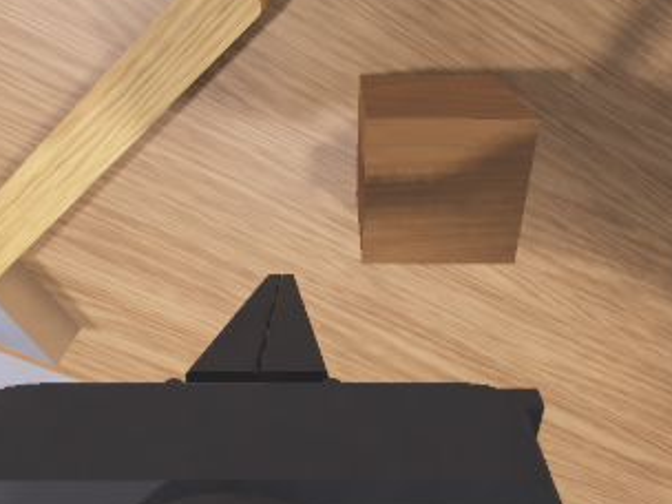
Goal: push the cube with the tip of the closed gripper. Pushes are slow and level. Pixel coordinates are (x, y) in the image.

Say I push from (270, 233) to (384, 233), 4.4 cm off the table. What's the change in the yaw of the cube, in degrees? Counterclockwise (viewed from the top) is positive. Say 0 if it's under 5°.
14
